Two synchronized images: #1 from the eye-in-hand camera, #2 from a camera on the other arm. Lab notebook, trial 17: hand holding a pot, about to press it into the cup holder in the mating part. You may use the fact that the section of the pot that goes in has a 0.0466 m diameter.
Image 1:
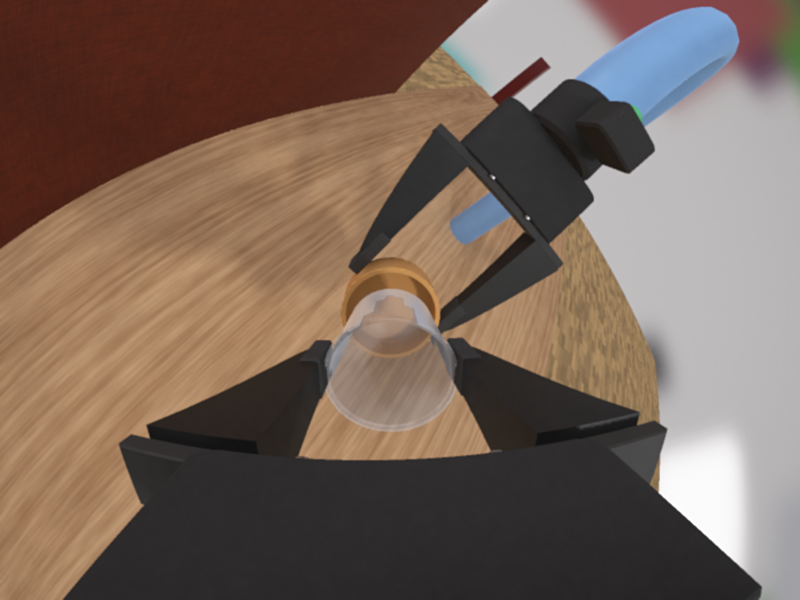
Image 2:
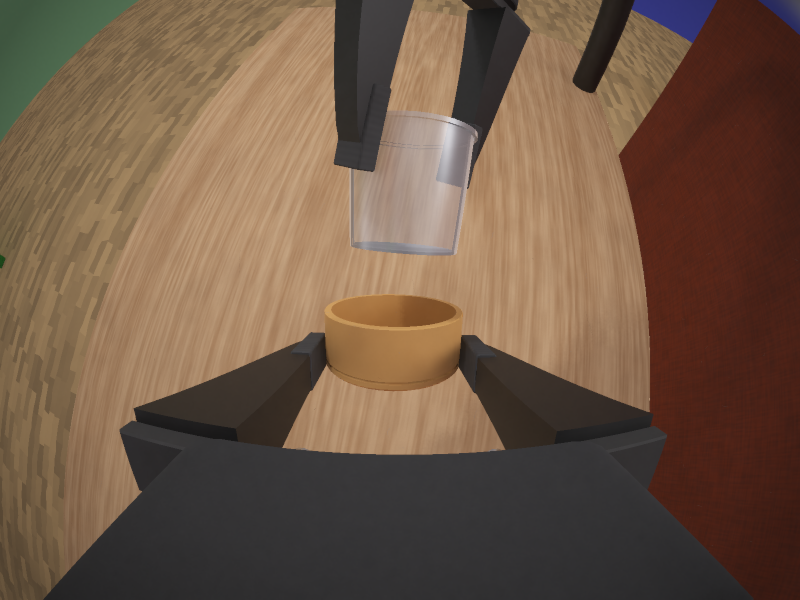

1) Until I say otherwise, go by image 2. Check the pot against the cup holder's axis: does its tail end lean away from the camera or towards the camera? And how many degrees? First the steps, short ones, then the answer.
Leading end at (403, 248)
50 mm back along its center line: (411, 136)
If it were straight, that would be at (405, 136)
The difference has a component of 0.3 px towards the camera
At about 0.57 px/mm, that's 0.3 / 0.57 = 0.5 mm
Its tail end leans asin(0.5 / 50) = 1° that way, so its leading end points away from the camera
Answer: 1° towards
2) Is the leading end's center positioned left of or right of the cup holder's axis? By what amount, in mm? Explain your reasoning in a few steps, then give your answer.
Leading end at (403, 248), cup holder at (393, 308)
Gap along the axis ≈ 27.7 mm
Pushed straight in, it lands at (401, 310)
Its miss has a component of 7.9 px right
Scale that way ≈ 2.19 px/mm
Offset = 7.9 / 2.19 = 3.6 mm
Answer: 3.6 mm right
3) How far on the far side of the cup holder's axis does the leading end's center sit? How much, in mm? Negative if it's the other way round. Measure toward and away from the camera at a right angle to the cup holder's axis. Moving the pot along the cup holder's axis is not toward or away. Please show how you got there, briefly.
Image 2: leading end at (403, 248), cup holder at (393, 308)
Image 1: leading end at (391, 328), cup holder at (390, 315)
Let g be the gap along the axis, d the offset away from image 2's camera, and s the offset to the right in image 2
s ≈ 3.6 mm
In image 2 it looks 26.1 mm out along the axis: 0.97 g + 0.25 d = 26.1
In image 1 it looks -0.2 mm across the axis (right is positive): -0.74 d - 0.67 s = -0.2
Solving: g = 27.7 mm, d = -3.0 mm
Answer: -3.0
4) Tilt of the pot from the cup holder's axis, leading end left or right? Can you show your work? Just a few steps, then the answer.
Leading end at (403, 248)
50 mm back along its center line: (411, 136)
If it were straight, that would be at (405, 136)
The difference has a component of 6.0 px right
At about 2.29 px/mm, that's 6.0 / 2.29 = 2.6 mm
Its tail end leans asin(2.6 / 50) = 3° that way, so its leading end points left
Answer: left
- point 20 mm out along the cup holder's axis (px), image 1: (391, 330)
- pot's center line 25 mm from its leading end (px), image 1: (390, 350)
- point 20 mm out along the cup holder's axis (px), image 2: (394, 265)
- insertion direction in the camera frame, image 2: [-0.02, 0.98, 0.20]
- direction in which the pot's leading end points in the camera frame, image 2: [-0.07, 0.98, 0.21]
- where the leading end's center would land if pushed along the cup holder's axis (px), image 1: (390, 309)
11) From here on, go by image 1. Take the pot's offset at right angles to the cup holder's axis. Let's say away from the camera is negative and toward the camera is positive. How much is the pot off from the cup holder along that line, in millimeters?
+4.7 mm
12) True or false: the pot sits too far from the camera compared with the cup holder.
False
